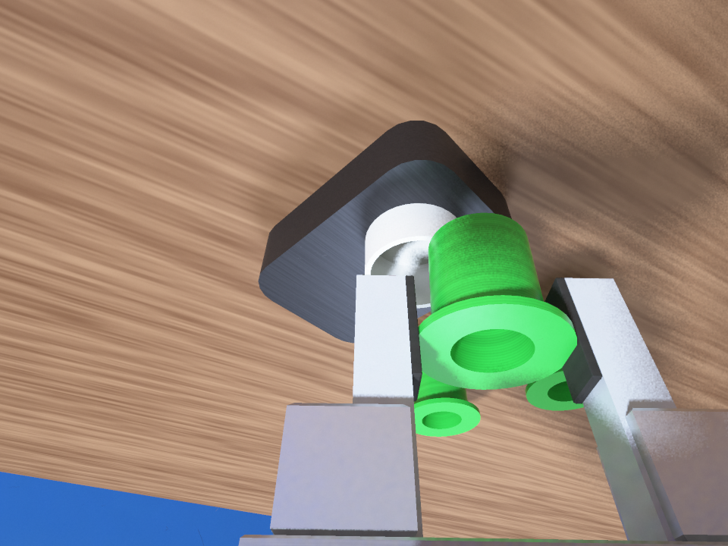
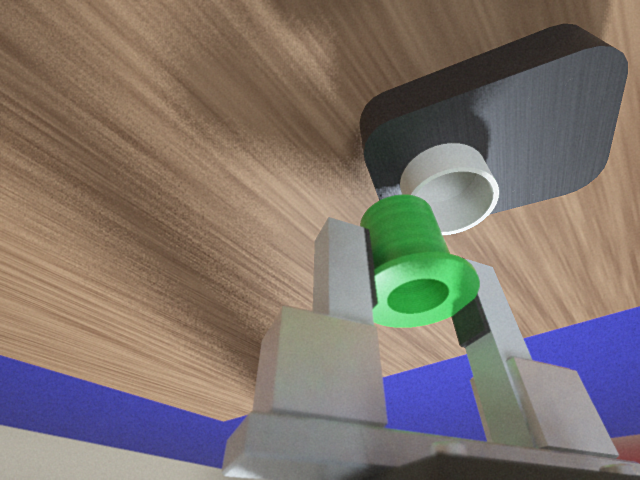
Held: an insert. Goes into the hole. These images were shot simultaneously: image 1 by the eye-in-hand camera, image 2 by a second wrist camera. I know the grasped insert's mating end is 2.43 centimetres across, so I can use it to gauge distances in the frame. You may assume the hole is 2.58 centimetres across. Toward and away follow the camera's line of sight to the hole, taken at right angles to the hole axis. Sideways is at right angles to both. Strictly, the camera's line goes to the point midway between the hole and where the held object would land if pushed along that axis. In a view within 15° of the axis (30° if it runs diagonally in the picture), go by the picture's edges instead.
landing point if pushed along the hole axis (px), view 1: (475, 243)
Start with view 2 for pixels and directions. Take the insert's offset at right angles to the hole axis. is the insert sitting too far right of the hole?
no
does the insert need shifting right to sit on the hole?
yes
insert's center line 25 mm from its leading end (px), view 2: (413, 283)
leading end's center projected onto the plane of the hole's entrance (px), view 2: (395, 218)
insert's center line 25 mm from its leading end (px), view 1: (489, 333)
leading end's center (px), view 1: (477, 249)
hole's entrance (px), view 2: (451, 204)
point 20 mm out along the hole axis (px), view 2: (468, 250)
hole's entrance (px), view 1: (417, 275)
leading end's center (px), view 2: (396, 223)
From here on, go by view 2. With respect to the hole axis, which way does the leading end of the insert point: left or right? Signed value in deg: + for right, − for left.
-3
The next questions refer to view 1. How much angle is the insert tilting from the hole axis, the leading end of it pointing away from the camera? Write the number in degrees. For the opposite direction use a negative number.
-1
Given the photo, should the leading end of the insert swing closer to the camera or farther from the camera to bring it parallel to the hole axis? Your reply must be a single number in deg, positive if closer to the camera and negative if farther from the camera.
-1
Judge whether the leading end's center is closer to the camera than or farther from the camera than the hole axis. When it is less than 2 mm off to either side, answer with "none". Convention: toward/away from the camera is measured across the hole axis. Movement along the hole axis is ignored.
closer
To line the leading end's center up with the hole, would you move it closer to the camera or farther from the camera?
farther
